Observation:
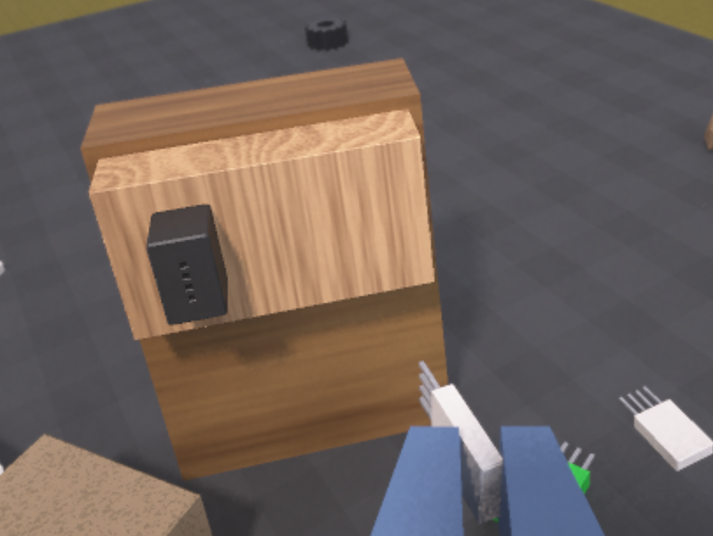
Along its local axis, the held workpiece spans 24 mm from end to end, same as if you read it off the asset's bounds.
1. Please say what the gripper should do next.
Tilt the held workpiece's rear end 13° left, pivoting on its leading end. Twist it 5° counterclockwise, as seen from its rear end. Shift the held workpiece 38 mm left and 4 mm closer to the camera. Then push it straight in.
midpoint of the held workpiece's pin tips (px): (421, 381)
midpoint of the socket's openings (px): (187, 282)
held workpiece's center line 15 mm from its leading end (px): (462, 446)
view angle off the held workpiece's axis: 48°
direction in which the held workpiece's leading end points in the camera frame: [-0.42, -0.41, 0.81]
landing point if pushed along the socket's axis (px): (391, 272)
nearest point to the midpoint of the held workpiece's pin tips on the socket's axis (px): (177, 400)
